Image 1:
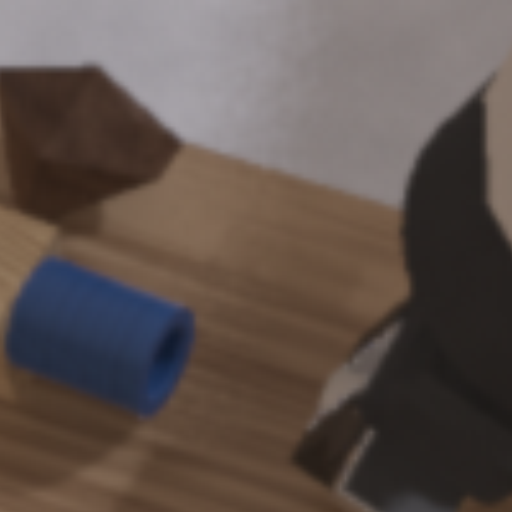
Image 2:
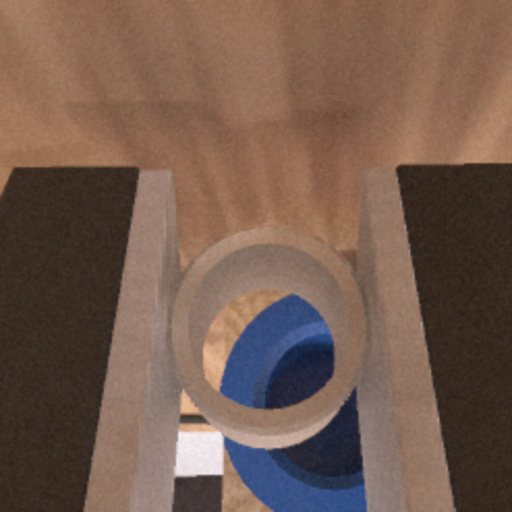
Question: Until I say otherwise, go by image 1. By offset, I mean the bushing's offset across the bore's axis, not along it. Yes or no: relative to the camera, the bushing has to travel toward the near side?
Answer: Yes
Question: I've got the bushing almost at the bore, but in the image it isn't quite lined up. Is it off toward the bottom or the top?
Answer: top
